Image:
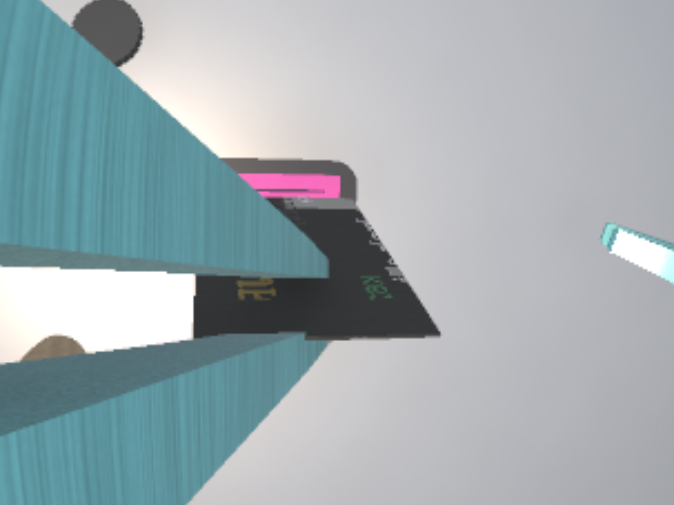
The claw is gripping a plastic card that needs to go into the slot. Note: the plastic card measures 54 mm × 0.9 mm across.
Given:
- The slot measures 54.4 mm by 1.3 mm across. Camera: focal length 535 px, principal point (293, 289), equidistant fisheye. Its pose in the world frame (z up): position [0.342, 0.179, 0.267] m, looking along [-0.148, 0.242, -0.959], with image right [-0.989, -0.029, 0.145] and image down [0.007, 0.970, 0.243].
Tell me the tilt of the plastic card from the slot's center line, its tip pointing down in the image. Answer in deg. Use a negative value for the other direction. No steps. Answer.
-15.6
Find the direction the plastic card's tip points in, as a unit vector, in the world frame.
[0.01, -0.27, -0.96]
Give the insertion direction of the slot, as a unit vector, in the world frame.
[0.00, 0.00, -1.00]
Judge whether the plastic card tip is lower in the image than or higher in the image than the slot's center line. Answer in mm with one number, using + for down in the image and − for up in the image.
+0.1
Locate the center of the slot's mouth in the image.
(262, 190)
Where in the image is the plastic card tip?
(277, 197)
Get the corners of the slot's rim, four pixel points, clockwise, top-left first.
(200, 188), (322, 190), (322, 192), (200, 191)
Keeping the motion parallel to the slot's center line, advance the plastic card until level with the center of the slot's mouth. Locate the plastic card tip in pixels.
(266, 190)
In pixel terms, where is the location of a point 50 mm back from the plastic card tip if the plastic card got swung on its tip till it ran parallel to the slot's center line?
(299, 212)
